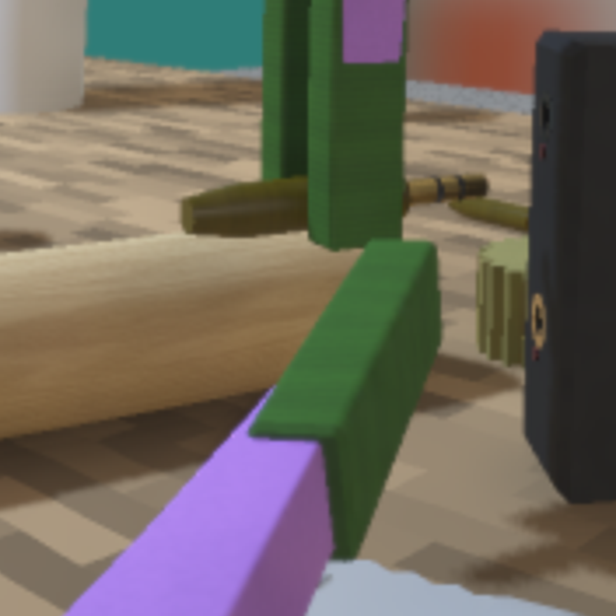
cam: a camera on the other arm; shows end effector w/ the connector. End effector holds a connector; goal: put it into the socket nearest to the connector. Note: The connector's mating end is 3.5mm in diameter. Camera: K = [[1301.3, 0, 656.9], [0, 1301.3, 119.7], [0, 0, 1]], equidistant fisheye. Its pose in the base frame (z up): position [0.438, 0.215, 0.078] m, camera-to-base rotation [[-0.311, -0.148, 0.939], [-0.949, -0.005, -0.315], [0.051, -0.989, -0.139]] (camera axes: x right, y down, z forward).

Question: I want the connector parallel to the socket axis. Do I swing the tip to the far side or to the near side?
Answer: Near side

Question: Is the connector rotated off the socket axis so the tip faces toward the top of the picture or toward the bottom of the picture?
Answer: Up

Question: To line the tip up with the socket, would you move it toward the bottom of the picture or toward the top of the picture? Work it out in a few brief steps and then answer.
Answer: Tip at [484, 184], socket at [545, 115]
Gap along the axis ≈ 8.3 mm
Pushed straight in, it lands at [542, 184]
Its miss has a component of 68.6 px toward the bottom of the picture
Scale that way ≈ 7.25 px/mm
Offset = 68.6 / 7.25 = 9.5 mm
Answer: Up

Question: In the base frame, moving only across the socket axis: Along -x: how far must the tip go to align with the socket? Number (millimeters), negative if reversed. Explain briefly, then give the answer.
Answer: Move toward the bottom of the picture ≈ -9.5 mm, along [-0.17, 0.00, -0.99]
Move to the far side ≈ -1.7 mm, along [0.99, 0.00, -0.17]
x: -9.5 × -0.17 + -1.7 × 0.99 = -0.1 mm
Answer: 0.1

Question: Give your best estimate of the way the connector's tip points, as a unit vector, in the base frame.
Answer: [0.41, -0.91, 0.00]

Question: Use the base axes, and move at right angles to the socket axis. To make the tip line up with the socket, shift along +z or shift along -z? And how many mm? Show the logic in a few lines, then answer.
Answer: Move toward the bottom of the picture ≈ -9.5 mm, along [-0.17, 0.00, -0.99]
Move to the far side ≈ -1.7 mm, along [0.99, 0.00, -0.17]
z: -9.5 × -0.99 + -1.7 × -0.17 = 9.7 mm
Answer: 9.7 mm +z

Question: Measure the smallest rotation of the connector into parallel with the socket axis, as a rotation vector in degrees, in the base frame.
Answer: [0, 0, -24]

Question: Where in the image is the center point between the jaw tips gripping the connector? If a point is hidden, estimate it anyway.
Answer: [329, 230]

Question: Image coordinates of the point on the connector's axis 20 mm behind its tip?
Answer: [357, 198]

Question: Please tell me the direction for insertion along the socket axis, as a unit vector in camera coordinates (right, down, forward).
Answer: [0.95, 0.00, 0.32]

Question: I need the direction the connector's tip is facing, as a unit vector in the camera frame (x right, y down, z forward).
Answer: [0.74, -0.06, 0.67]

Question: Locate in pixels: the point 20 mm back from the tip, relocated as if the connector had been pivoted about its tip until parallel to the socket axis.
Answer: [338, 185]
